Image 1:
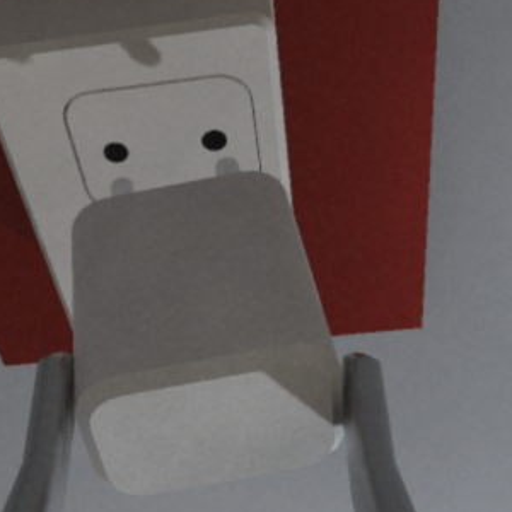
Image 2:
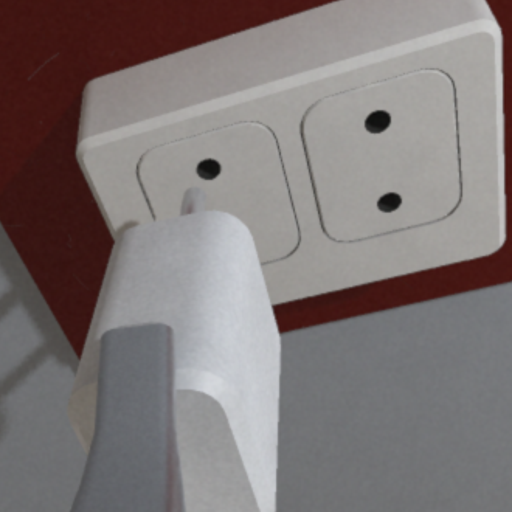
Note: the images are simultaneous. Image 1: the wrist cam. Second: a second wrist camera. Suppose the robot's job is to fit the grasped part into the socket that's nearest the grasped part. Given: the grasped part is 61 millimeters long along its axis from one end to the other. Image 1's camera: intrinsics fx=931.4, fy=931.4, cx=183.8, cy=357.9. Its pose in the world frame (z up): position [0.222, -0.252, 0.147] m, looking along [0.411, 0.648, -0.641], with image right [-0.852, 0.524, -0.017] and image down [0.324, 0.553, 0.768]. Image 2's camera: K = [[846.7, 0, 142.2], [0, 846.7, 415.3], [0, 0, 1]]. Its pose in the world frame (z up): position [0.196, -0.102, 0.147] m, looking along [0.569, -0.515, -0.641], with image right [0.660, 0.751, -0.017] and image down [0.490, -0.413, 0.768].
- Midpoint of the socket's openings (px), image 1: (164, 146)
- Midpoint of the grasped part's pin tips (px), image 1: (174, 176)
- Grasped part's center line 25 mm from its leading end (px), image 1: (188, 263)
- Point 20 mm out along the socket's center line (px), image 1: (161, 217)
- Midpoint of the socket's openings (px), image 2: (221, 207)
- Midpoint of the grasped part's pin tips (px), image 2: (208, 238)
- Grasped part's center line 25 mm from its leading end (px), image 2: (196, 317)
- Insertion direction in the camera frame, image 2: [0.02, -0.77, 0.64]
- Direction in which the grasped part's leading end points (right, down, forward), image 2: [0.14, -0.70, 0.70]
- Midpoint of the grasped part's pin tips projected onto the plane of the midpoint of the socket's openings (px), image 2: (206, 200)
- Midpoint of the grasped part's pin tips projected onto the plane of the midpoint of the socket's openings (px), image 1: (175, 134)
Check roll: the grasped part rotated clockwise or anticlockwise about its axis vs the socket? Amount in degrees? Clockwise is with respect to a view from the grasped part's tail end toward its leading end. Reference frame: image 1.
0°
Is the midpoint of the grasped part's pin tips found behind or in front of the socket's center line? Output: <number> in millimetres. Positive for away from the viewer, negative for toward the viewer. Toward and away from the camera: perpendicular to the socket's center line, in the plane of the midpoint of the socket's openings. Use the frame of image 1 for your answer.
-3
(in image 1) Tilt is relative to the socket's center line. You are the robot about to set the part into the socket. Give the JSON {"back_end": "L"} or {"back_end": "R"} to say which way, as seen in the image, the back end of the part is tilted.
{"back_end": "R"}
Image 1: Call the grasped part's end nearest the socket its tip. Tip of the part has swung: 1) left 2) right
1
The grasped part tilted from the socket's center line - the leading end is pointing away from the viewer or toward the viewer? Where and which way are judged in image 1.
Away
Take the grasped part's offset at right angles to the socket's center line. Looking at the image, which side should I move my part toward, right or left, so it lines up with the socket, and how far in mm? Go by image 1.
Left, 2 mm
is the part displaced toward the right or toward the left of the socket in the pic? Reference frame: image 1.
toward the right
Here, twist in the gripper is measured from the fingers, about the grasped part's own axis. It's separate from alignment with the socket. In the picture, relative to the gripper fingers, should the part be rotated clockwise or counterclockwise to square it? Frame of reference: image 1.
It should be rotated clockwise.
